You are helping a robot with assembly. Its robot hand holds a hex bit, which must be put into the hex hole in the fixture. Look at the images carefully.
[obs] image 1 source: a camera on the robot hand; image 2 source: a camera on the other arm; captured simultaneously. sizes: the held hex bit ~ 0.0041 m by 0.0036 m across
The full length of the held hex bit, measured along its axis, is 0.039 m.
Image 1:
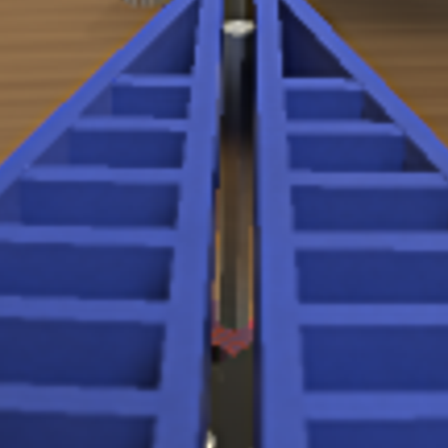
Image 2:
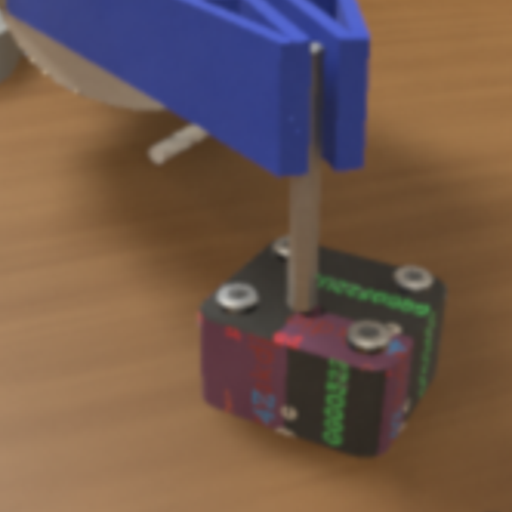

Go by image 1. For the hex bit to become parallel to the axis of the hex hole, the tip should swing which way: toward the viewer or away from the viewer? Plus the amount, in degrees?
0 degrees

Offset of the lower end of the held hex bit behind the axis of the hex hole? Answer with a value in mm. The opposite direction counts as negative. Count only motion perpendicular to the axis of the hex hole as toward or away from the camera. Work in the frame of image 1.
3

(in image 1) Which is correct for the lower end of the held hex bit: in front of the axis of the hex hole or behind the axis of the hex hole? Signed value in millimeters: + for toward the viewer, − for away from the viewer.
-3

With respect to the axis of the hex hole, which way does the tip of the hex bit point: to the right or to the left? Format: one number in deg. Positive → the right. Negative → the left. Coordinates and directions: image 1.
0

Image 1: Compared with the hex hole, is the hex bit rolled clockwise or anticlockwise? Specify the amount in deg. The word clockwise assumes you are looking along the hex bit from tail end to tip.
Unclear from this view: somewhere between 14 degrees anticlockwise and 57 degrees anticlockwise. I'd look again from closer, or from another side.

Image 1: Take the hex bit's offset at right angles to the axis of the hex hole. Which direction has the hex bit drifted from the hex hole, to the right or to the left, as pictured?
It has drifted to the right.

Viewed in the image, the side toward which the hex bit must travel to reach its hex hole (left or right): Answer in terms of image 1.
Left

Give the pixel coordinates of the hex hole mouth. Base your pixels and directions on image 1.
[211, 354]

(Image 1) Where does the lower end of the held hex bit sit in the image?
[233, 322]

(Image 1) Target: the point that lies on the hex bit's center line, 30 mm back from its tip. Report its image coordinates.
[237, 103]

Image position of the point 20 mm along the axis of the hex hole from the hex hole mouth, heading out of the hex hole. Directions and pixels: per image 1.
[212, 215]

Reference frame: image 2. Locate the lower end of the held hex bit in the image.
[301, 306]

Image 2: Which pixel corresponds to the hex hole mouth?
[311, 311]

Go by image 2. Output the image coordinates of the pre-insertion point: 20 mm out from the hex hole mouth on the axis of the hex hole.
[316, 191]

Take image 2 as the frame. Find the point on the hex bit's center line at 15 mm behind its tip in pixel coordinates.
[304, 214]

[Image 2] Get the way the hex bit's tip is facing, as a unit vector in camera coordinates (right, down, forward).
[0.02, 0.85, 0.53]

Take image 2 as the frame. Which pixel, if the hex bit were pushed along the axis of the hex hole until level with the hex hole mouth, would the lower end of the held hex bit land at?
[300, 323]

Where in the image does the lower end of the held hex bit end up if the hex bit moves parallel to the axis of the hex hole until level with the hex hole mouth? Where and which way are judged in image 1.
[233, 341]
